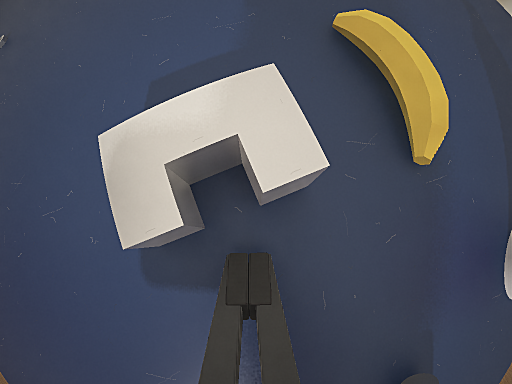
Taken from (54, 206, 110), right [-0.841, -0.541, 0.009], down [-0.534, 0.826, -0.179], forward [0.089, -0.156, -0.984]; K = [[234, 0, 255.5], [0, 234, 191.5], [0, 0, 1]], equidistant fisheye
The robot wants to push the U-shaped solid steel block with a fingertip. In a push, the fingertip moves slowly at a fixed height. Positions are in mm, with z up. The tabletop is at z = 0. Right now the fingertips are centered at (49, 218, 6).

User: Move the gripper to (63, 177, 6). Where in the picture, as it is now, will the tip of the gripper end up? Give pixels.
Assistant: (272, 170)

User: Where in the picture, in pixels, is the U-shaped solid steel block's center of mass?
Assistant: (206, 155)

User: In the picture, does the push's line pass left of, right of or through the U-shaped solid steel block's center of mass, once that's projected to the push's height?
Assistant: Right of it

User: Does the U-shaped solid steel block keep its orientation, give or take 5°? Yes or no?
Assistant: No
